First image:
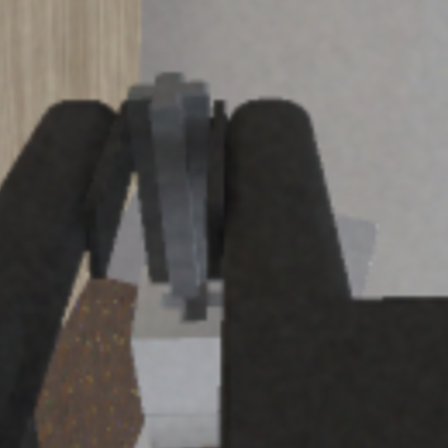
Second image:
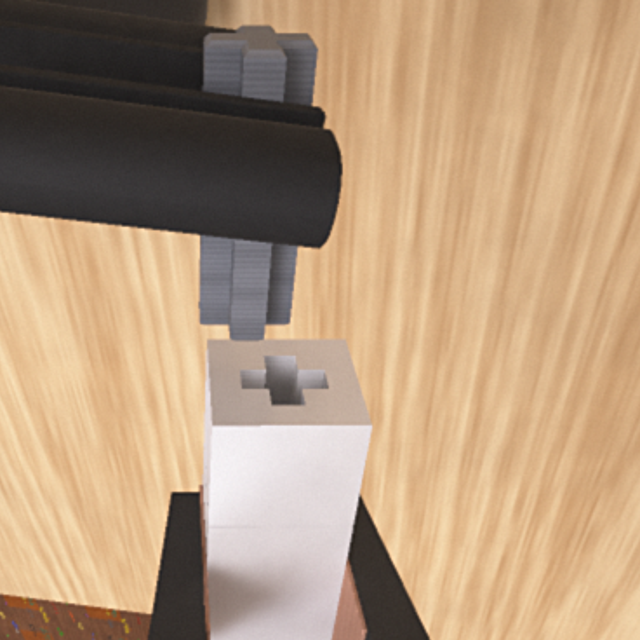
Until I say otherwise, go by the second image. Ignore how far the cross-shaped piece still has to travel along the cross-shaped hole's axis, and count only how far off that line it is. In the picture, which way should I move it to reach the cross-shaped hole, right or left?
right
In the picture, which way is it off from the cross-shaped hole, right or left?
left
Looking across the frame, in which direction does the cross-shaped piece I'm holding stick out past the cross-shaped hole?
To the left.
